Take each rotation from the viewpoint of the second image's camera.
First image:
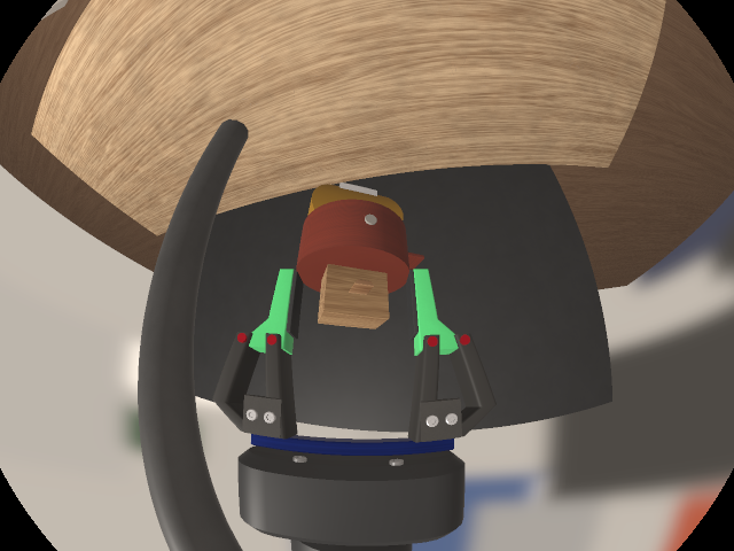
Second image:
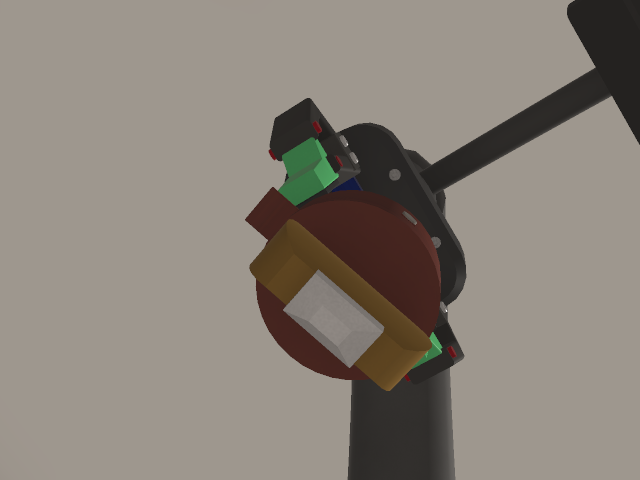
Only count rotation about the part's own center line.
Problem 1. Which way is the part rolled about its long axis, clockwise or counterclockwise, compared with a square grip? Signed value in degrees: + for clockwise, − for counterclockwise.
-18
